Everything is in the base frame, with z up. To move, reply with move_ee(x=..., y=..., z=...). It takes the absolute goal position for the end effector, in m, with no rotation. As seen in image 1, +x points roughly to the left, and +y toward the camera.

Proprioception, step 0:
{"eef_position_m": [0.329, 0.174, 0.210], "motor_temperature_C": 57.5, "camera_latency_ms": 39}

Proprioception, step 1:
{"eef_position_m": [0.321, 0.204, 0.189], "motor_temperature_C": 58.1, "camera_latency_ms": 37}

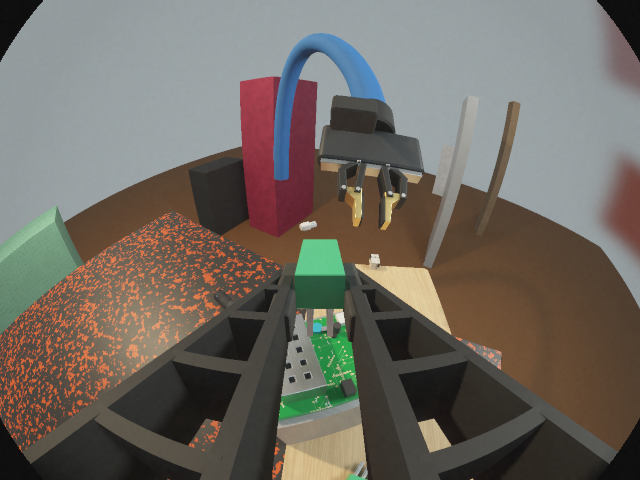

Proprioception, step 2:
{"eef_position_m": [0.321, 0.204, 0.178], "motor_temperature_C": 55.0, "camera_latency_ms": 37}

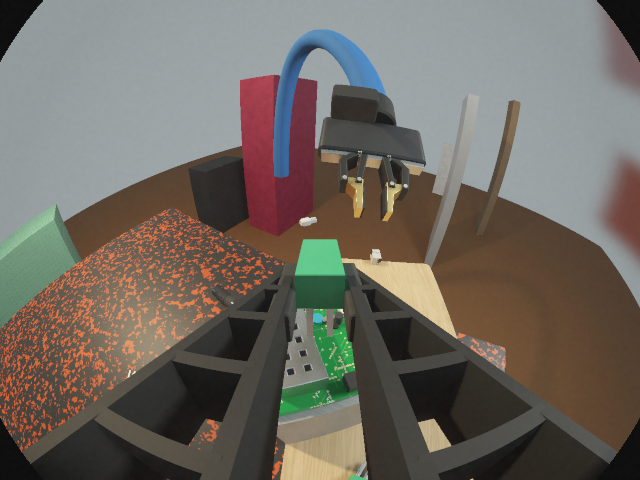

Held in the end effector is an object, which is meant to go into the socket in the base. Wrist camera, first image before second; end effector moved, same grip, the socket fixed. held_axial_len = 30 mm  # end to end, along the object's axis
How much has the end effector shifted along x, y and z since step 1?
[0.000, 0.000, -0.011]
